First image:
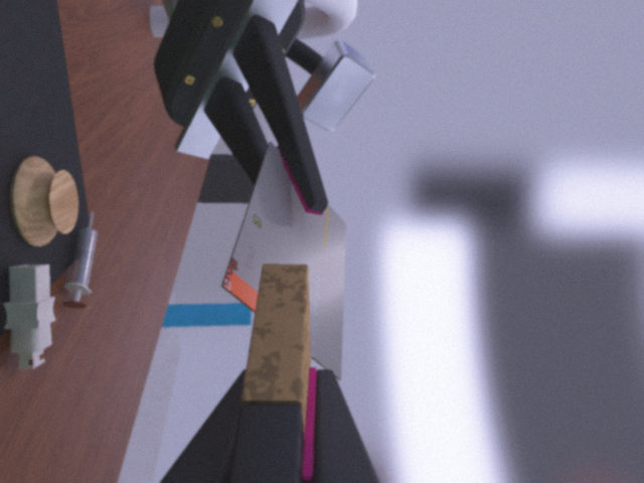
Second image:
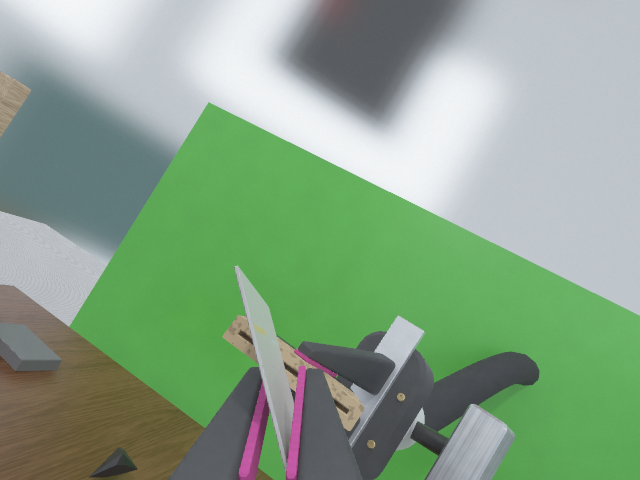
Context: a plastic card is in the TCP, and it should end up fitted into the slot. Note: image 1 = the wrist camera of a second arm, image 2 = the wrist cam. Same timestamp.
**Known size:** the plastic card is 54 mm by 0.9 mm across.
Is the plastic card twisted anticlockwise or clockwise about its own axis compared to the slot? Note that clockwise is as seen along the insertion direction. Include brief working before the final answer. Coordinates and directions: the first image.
Across its tip, its midline runs from (225, 289) to (337, 378)
Matched to the slot, that would run from (281, 277) to (290, 385)
So it's rolled about 38° clockwise
Final answer: Clockwise
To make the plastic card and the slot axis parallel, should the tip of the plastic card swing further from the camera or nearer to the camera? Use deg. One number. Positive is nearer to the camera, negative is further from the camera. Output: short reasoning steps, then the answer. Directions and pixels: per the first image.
Tip at (286, 338)
50 mm back along its center line: (302, 234)
If it were straight, that would be at (295, 230)
The difference has a component of 3.1 px further from the camera
At about 1.94 px/mm, that's 3.1 / 1.94 = 1.6 mm
Its rear end leans asin(1.6 / 50) = 2° that way, so its tip points nearer to the camera
Final answer: -2
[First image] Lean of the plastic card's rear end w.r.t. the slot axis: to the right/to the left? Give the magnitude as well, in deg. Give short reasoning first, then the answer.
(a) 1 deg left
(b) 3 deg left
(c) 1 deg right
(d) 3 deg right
Tip at (286, 338)
50 mm back along its center line: (302, 234)
If it were straight, that would be at (295, 230)
The difference has a component of 7.1 px to the right
At about 2.57 px/mm, that's 7.1 / 2.57 = 2.8 mm
Its rear end leans asin(2.8 / 50) = 3° that way, so its tip points to the left
Final answer: d
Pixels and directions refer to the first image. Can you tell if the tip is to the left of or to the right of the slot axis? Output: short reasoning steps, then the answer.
Tip at (286, 338), slot at (291, 342)
Gap along the axis ≈ 3.3 mm
Pushed straight in, it lands at (285, 347)
Its miss has a component of 4.8 px to the left
Scale that way ≈ 3.4 px/mm
Offset = 4.8 / 3.4 = 1.4 mm
Final answer: Left
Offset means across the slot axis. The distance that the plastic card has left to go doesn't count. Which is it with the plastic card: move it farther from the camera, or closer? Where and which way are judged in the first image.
Move it closer to the camera, 2.8 mm.
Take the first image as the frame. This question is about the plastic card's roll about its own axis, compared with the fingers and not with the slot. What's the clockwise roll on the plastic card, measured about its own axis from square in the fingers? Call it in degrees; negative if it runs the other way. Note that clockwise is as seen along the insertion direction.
-18
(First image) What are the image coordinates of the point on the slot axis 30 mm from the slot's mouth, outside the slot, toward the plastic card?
(296, 269)
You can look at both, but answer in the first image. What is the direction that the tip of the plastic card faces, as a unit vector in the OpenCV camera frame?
[-0.06, 0.64, -0.77]
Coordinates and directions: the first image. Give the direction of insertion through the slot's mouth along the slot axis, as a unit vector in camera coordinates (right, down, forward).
[-0.01, 0.67, -0.75]
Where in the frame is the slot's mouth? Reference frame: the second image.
(292, 371)
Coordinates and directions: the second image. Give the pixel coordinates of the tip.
(284, 372)
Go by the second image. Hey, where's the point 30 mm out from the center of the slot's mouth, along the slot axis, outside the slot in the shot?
(290, 381)
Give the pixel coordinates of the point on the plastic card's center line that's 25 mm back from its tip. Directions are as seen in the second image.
(281, 375)
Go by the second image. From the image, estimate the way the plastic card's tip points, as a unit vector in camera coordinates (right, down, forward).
[-0.03, 0.26, 0.97]
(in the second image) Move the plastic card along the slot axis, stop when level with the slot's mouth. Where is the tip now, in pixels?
(285, 371)
